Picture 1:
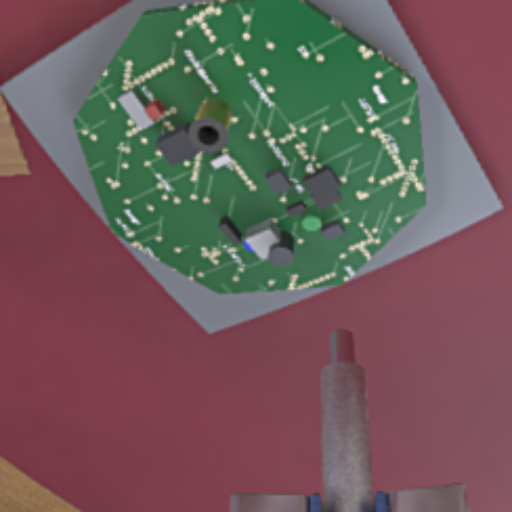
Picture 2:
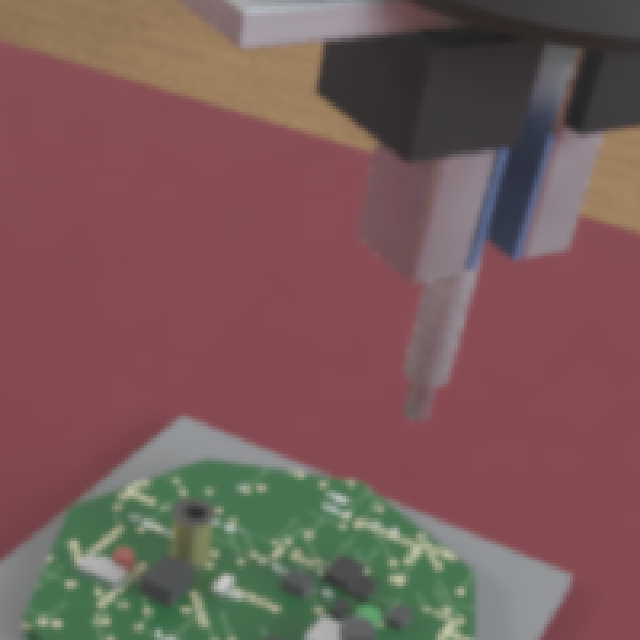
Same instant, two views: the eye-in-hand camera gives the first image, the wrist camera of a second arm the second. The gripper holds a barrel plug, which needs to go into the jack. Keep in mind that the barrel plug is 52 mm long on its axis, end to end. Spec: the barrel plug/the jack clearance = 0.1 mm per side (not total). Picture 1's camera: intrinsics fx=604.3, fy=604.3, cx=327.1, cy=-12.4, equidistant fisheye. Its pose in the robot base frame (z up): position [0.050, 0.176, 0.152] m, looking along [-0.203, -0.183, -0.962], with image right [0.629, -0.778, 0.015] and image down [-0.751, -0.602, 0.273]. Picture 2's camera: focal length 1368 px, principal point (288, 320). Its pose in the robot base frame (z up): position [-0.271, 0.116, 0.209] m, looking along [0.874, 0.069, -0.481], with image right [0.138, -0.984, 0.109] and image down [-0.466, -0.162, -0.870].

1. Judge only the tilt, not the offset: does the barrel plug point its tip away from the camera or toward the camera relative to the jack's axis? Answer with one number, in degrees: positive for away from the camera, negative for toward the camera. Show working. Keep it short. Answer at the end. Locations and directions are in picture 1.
Tip at (341, 333)
30 mm back along its center line: (346, 450)
If it were straight, that would be at (346, 444)
The difference has a component of 6.8 px away from the camera
At about 2.59 px/mm, that's 6.8 / 2.59 = 2.6 mm
Its back end leans asin(2.6 / 30) = 5° that way, so its tip points toward the camera
Final answer: -5

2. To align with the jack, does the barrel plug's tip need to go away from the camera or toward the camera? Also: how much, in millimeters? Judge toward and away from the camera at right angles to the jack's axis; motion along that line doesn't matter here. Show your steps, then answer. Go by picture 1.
Picture 1: tip at (341, 333), jack at (208, 135)
Picture 2: tip at (415, 416), jack at (194, 512)
Let g be the gap along the axis, d the offset away from picture 1's camera, and s the offset to the right in picture 1
s ≈ 35.8 mm
In picture 1 it looks 34.5 mm out along the axis: 0.52 g + 0.83 d - 0.19 s = 34.5
In picture 2 it looks 23.5 mm out along the axis: 0.8 g - 0.55 d + 0.24 s = 23.5
Solving: g = 36.9 mm, d = 26.6 mm
Final answer: 26.6 mm toward

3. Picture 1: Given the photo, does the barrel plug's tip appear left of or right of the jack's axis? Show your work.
Tip at (341, 333), jack at (208, 135)
Gap along the axis ≈ 37.1 mm
Pushed straight in, it lands at (336, 233)
Its miss has a component of 138.8 px right
Scale that way ≈ 3.87 px/mm
Offset = 138.8 / 3.87 = 35.9 mm
Final answer: right
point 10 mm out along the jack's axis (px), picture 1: (201, 156)
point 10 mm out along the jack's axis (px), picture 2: (197, 476)
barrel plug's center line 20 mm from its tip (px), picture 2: (435, 336)
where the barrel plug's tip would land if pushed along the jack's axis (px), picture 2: (389, 557)

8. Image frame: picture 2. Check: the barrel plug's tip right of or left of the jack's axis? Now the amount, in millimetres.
44.1 mm right
